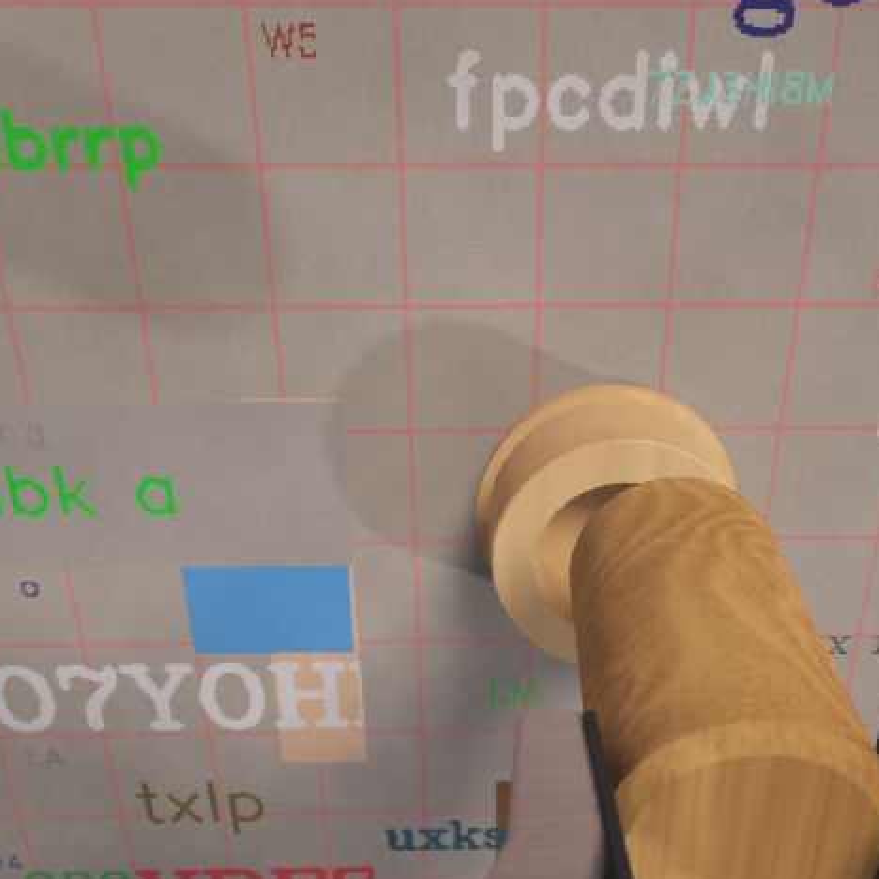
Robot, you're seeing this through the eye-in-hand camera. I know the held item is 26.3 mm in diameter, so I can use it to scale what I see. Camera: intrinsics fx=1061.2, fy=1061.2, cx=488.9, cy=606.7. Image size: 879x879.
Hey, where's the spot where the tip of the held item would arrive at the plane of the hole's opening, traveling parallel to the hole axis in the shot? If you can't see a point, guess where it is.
(640, 485)

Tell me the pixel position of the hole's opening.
(619, 561)

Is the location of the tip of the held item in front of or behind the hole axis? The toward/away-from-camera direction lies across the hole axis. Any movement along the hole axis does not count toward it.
in front

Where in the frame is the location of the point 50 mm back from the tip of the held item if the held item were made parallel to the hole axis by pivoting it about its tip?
(767, 825)

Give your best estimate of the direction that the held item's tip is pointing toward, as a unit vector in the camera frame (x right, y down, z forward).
[0.02, -0.50, 0.86]

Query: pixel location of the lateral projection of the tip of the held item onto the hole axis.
(644, 647)

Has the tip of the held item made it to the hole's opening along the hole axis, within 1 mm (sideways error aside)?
no

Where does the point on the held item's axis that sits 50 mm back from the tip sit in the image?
(743, 827)

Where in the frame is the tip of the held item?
(669, 564)

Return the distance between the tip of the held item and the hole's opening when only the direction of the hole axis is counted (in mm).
25.3 mm

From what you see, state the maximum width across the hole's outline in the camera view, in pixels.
172 px

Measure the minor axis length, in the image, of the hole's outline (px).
149 px

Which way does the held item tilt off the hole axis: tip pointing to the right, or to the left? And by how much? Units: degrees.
right, 2°

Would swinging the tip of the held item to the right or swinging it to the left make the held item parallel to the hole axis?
left
